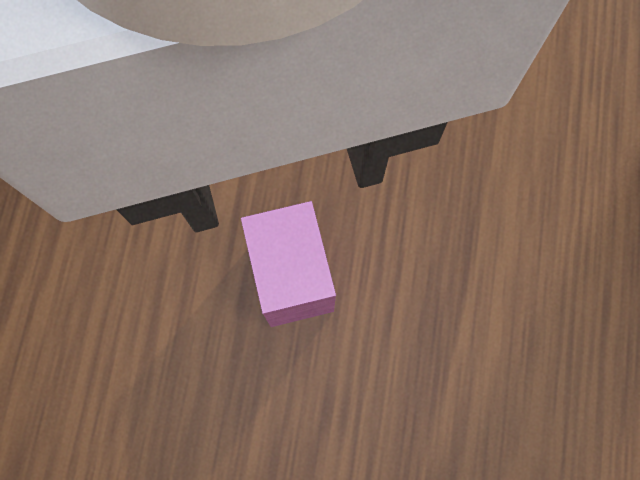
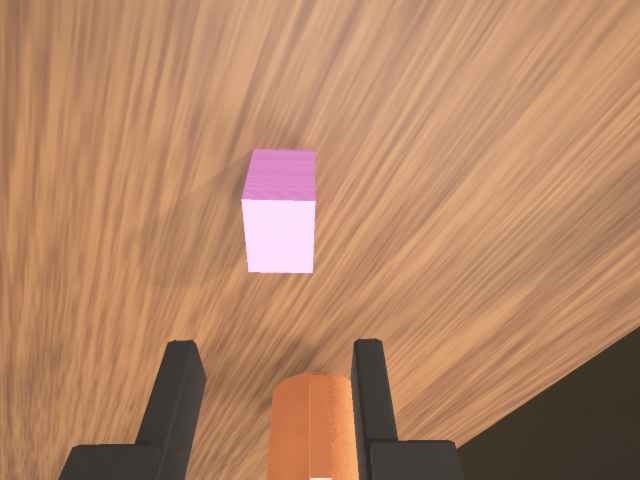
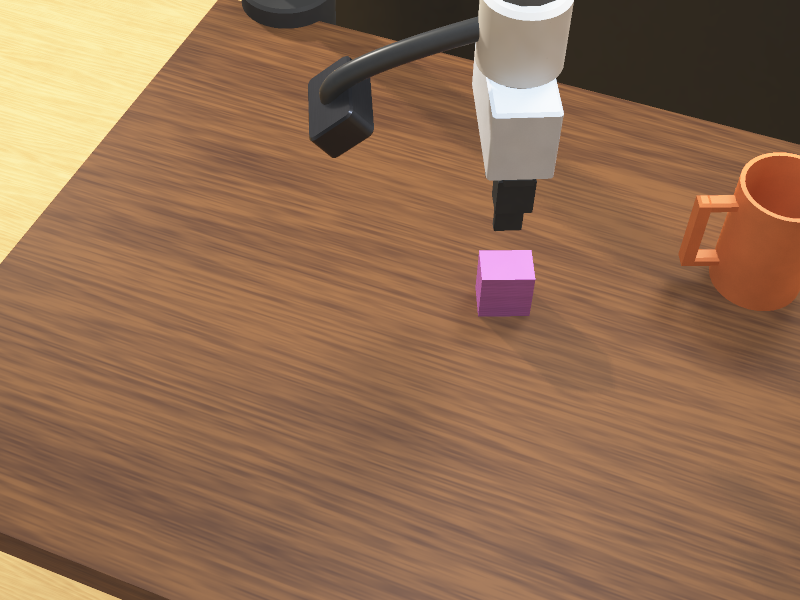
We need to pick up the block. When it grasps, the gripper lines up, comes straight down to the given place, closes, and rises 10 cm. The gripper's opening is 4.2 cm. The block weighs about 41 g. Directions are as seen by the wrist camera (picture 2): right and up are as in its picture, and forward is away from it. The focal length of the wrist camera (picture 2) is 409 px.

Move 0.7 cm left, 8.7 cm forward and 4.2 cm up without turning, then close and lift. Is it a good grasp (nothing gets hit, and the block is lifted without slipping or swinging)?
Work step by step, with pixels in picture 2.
Open fingertips: (240, 222) and (324, 222)
Their height above the table: 1.1 cm
Way in: clear.
The fingers overlap it by 3.1 cm from their tips.
Width at the pads: 2.8 cm
Once gripped, the pads press on it head-on.
Weight: about 41 g
Center of mass: (282, 209), 1.5 cm horizontally from the middle of where it's gripped
The pads can hold that.
Answer: Yes.

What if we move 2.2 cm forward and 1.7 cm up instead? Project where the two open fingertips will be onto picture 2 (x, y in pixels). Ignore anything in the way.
(221, 288) and (346, 287)
